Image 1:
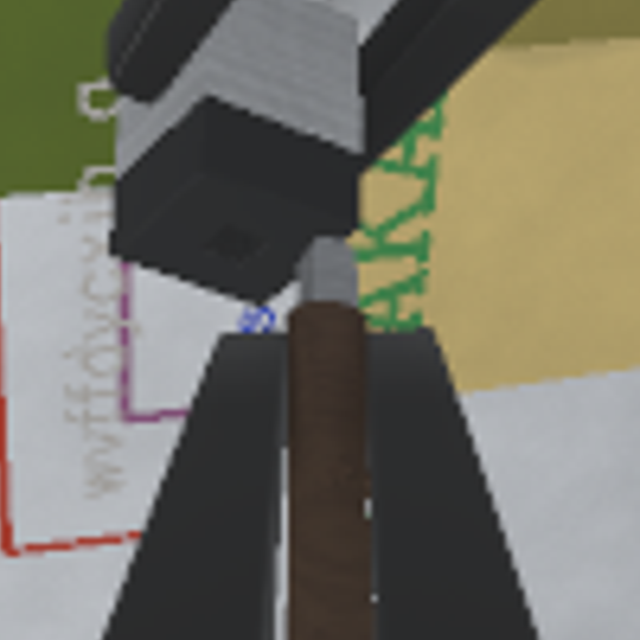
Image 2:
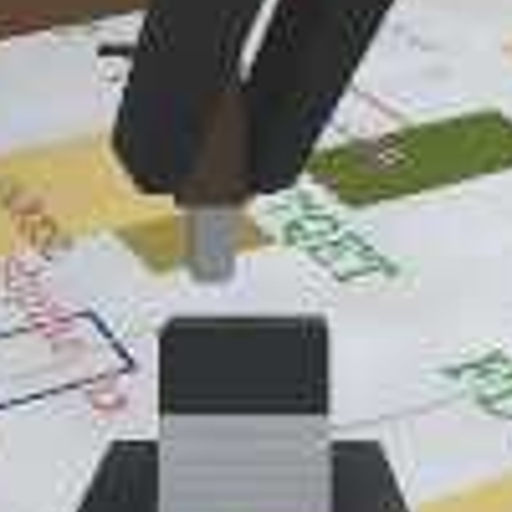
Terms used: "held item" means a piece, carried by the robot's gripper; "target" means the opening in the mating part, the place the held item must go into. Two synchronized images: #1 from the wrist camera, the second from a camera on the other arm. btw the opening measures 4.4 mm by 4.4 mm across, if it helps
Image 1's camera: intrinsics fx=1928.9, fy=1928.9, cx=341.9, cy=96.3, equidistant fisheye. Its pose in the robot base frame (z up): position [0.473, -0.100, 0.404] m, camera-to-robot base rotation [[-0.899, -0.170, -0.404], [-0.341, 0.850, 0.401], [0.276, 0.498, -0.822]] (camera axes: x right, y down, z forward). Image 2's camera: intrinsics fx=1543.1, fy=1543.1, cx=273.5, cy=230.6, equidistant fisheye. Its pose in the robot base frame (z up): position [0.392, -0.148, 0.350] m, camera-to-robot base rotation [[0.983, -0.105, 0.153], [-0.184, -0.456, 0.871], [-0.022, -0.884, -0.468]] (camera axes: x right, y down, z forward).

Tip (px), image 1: (326, 245)
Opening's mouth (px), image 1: (234, 245)
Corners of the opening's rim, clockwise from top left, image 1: (199, 248), (225, 225), (268, 241), (242, 263)
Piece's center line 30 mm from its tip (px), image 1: (329, 579)
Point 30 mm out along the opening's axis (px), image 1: (227, 561)
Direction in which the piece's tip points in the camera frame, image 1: [-0.01, -0.79, 0.61]
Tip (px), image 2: (211, 283)
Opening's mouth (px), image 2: (245, 320)
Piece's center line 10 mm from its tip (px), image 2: (210, 175)
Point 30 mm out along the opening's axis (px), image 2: (245, 18)
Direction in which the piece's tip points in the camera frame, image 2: [0.00, 1.00, 0.03]
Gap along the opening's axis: 4.4 mm
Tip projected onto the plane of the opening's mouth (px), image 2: (211, 330)
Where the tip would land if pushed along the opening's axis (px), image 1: (325, 202)
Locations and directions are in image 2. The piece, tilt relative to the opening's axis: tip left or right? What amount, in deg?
0.0°
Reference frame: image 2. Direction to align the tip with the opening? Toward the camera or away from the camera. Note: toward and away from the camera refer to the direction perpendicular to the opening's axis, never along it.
Away
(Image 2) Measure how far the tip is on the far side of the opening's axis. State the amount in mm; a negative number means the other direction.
-9.8
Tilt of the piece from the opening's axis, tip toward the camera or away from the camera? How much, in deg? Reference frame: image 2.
0.0°
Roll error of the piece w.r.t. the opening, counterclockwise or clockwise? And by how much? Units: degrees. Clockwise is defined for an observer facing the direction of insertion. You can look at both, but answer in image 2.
Hard to tell from this view: somewhere between 8.0° clockwise and 42.0° counterclockwise. A closer look or another angle would help.
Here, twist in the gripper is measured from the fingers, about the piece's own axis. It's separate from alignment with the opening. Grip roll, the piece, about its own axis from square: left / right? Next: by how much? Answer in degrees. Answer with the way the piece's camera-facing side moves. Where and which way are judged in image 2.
Hard to tell from this view: probably between 36.0° left and 14.0° right. I'd look again from closer, or from another side.
